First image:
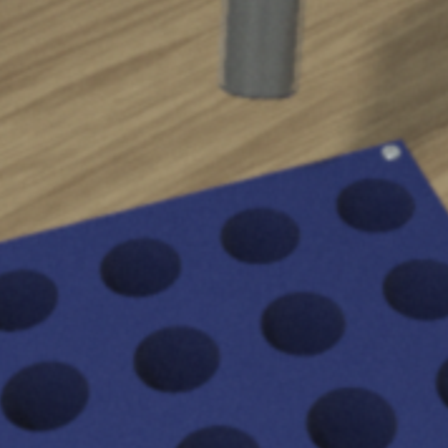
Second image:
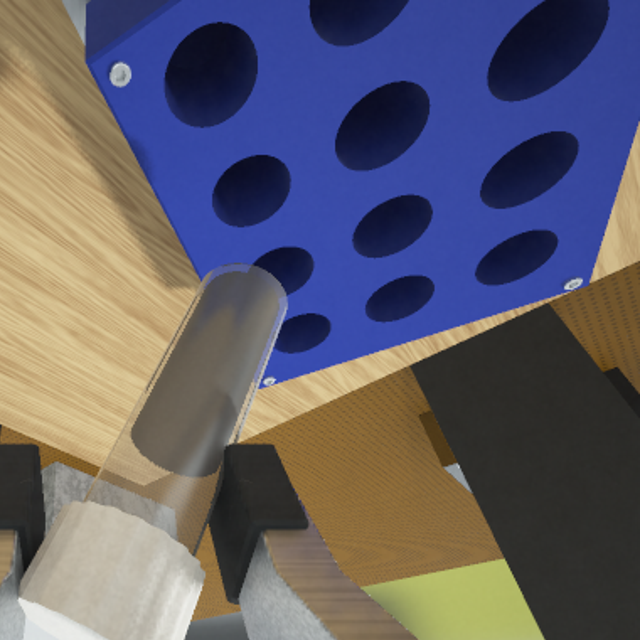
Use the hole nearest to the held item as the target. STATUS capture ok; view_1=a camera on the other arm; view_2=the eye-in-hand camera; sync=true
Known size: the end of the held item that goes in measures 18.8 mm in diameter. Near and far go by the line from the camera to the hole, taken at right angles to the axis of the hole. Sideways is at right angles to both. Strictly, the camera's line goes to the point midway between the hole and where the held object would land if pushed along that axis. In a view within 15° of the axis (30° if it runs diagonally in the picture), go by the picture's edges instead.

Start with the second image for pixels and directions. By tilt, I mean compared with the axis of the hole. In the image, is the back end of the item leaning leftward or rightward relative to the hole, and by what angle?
Leftward, 23.2°
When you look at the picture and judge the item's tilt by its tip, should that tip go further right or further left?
The tip should go further left.
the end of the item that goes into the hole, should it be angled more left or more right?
left
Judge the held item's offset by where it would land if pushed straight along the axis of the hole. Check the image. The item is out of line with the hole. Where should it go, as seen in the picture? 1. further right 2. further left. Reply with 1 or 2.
1
